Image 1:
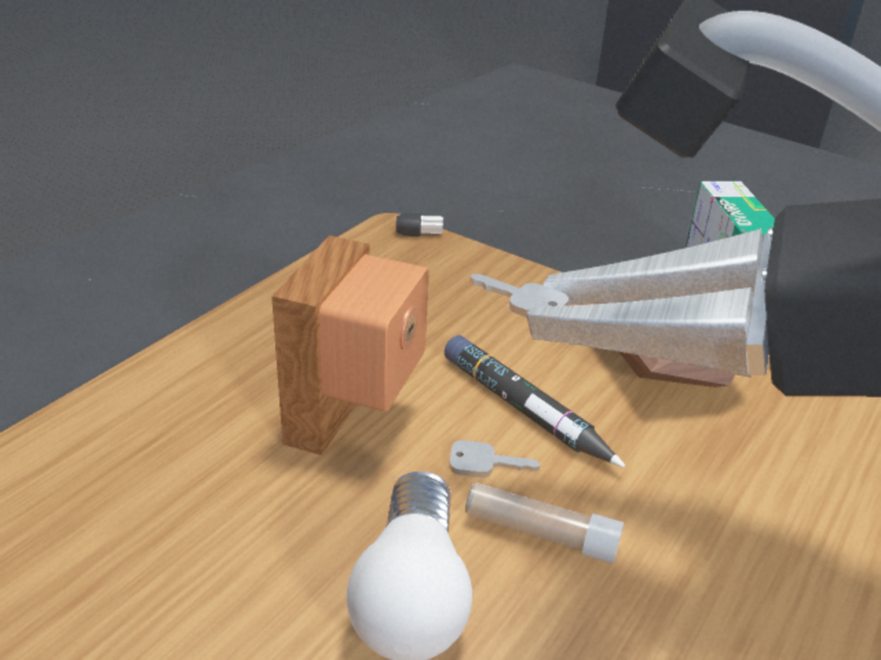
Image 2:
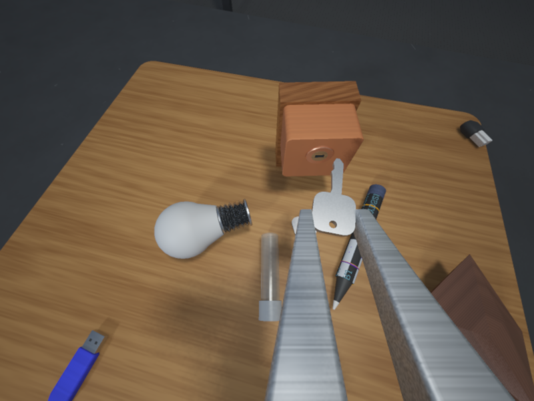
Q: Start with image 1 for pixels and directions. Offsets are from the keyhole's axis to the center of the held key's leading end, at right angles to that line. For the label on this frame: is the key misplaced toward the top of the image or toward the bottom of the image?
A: Top

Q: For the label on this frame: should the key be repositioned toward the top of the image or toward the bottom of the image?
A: Bottom

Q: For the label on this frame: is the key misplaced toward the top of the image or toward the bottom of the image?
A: Top

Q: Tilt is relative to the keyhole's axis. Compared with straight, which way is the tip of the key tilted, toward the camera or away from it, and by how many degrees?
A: Away from the camera, 11°

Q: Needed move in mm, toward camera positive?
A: -19.8 mm

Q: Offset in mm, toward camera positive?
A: 19.8 mm

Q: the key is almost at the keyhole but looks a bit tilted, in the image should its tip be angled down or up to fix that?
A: its tip should be angled down.

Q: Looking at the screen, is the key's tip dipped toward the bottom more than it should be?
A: No

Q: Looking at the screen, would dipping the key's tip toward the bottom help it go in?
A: Yes
